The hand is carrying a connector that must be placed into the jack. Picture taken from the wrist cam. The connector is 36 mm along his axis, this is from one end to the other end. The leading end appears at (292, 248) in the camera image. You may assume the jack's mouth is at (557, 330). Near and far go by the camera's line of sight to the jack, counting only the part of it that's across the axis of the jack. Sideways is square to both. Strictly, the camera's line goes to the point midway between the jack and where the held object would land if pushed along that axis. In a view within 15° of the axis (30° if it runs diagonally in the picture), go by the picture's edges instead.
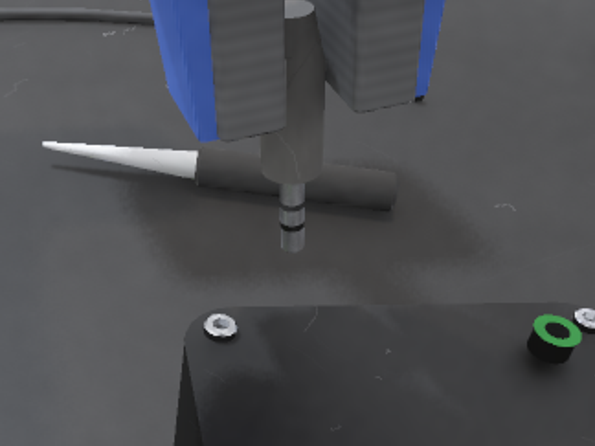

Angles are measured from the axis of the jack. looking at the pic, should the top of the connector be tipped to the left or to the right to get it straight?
right
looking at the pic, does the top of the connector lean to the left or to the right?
left
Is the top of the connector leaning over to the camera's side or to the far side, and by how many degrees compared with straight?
To the camera's side, 4.0 degrees.
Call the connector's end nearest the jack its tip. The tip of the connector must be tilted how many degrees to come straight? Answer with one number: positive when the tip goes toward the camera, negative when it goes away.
+4.0°
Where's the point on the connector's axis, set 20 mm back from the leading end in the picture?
(291, 128)
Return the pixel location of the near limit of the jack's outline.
(556, 338)
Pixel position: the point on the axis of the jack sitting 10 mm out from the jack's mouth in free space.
(584, 277)
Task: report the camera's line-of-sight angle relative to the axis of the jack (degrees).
55.3
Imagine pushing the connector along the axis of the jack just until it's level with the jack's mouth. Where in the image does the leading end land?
(289, 262)
